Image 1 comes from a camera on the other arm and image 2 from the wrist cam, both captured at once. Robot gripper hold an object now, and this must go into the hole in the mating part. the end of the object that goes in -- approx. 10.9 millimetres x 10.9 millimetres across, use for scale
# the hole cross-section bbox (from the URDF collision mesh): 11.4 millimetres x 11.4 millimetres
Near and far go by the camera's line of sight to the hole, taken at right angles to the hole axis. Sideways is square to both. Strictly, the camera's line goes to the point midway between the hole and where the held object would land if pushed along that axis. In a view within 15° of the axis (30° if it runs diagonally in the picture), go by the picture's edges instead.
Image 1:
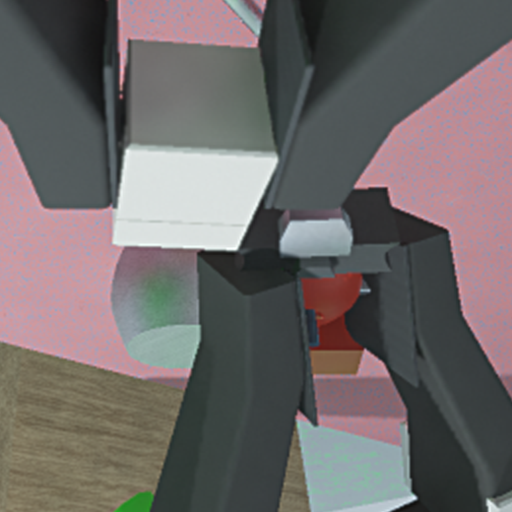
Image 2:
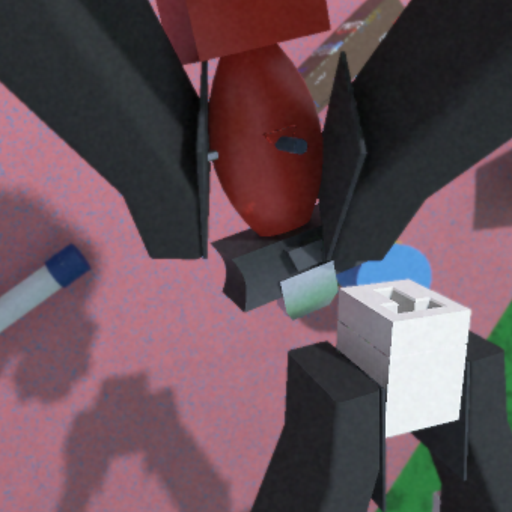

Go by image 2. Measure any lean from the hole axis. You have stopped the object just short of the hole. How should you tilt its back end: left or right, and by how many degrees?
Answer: Right, 11°
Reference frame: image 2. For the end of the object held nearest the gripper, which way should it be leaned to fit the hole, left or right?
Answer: right
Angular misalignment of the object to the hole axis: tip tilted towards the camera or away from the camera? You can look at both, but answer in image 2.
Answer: Away
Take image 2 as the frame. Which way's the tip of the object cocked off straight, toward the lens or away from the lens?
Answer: Away
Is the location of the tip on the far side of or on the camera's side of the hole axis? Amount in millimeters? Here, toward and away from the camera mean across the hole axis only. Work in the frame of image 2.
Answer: 12 mm to the camera's side
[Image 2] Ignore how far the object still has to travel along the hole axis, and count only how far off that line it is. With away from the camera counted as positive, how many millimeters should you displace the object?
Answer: 12 mm
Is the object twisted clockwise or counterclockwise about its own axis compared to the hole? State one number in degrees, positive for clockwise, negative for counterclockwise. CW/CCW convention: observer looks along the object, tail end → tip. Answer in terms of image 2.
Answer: -2
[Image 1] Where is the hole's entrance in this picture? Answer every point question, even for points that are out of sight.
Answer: [172, 193]
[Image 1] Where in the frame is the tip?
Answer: [313, 198]
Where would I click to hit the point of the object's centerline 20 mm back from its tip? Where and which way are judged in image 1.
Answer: [308, 256]
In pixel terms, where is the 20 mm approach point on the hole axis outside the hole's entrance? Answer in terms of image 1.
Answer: [157, 253]
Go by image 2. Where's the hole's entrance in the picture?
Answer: [401, 298]
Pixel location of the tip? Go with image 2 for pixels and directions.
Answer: [300, 304]
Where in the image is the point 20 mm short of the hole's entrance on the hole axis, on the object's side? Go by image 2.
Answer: [409, 201]
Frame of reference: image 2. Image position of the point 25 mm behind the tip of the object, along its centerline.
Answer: [275, 180]
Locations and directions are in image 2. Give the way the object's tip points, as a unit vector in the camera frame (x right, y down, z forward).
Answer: [0.22, 0.93, 0.29]
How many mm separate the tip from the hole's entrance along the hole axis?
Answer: 1 mm
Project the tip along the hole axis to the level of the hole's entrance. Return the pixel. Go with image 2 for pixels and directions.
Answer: [300, 310]
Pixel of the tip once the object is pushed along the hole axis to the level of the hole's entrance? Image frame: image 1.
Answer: [315, 194]
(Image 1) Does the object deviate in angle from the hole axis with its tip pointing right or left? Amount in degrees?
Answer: 13 deg left
